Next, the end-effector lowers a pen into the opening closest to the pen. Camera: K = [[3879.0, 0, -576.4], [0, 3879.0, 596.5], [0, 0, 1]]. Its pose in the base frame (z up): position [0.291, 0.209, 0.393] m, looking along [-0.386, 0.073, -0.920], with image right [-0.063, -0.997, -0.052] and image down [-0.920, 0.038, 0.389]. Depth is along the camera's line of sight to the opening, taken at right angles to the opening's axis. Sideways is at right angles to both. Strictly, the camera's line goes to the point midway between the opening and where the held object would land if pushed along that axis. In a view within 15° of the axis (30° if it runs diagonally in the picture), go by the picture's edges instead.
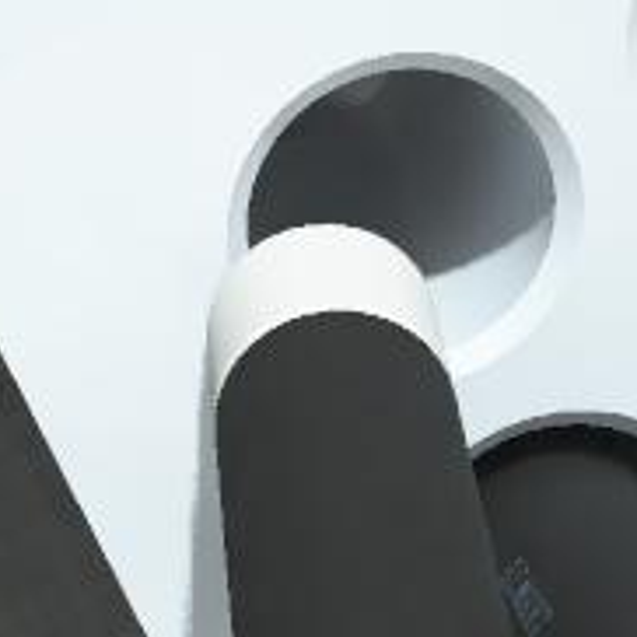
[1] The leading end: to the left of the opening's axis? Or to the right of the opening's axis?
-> Left
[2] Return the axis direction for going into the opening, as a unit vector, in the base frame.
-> [0.00, 0.00, -1.00]
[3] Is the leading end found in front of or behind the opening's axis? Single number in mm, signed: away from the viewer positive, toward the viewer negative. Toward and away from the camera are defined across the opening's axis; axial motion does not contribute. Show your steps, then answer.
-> Leading end at [319, 323], opening at [404, 223]
Gap along the axis ≈ 1.5 mm
Pushed straight in, it lands at [314, 313]
Its miss has a component of 36.9 px away from the viewer
Scale that way ≈ 19.34 px/mm
Offset = 36.9 / 19.34 = 1.9 mm
Answer: +1.9
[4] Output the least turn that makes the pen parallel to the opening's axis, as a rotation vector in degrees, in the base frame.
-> [6, 2, 0]
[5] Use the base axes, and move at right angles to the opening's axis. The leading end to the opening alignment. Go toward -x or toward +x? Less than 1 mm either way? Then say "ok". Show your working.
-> Move to the right ≈ 5.7 mm, along [0.47, -0.88, 0.00]
Move away from the viewer ≈ -1.9 mm, along [-0.88, -0.47, 0.00]
x: 5.7 × 0.47 + -1.9 × -0.88 = 4.4 mm
Answer: +x
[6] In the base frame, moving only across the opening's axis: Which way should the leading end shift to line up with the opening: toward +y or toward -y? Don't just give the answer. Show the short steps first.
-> Move to the right ≈ 5.7 mm, along [0.47, -0.88, 0.00]
Move away from the viewer ≈ -1.9 mm, along [-0.88, -0.47, 0.00]
y: 5.7 × -0.88 + -1.9 × -0.47 = -4.1 mm
Answer: -y
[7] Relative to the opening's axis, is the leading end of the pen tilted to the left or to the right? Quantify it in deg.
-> Right, 6 degrees
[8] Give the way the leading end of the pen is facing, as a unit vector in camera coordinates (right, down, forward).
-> [0.15, -0.42, 0.89]
